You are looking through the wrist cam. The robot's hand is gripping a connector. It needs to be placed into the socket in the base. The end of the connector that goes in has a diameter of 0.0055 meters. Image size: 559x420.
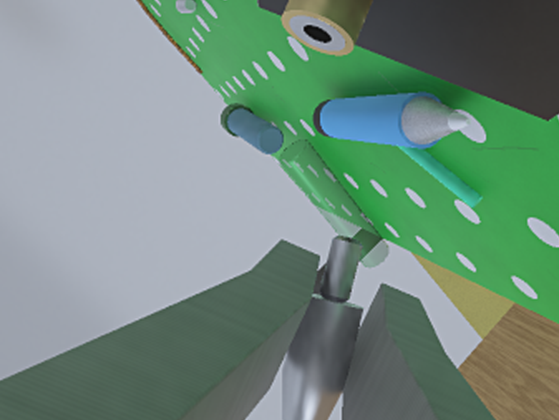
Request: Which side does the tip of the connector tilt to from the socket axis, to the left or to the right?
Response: Left
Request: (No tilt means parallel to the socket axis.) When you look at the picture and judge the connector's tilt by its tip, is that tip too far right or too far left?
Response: The tip is too far left.
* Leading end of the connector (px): (348, 237)
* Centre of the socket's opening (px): (317, 33)
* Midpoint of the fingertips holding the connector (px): (332, 309)
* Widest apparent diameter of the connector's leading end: 22 px
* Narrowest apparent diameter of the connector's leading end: 1 px
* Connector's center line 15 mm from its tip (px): (327, 323)
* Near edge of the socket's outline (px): (318, 26)
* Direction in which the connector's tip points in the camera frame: [0.24, -0.95, 0.21]
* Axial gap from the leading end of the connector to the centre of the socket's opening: 34.4 mm
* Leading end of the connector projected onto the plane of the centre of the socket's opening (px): (410, 71)
